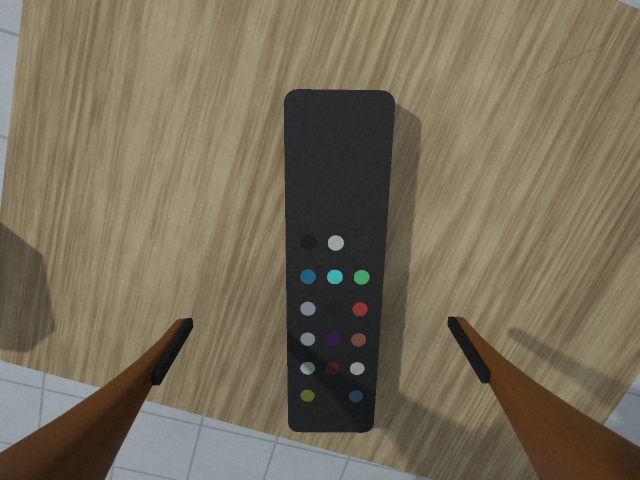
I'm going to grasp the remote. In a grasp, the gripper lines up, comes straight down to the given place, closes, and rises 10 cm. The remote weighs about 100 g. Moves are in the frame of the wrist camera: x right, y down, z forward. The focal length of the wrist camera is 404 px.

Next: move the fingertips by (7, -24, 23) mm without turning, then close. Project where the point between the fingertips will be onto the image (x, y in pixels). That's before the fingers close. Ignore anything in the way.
(336, 253)

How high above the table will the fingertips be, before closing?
23 mm

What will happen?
The fingers miss it, and close on air.
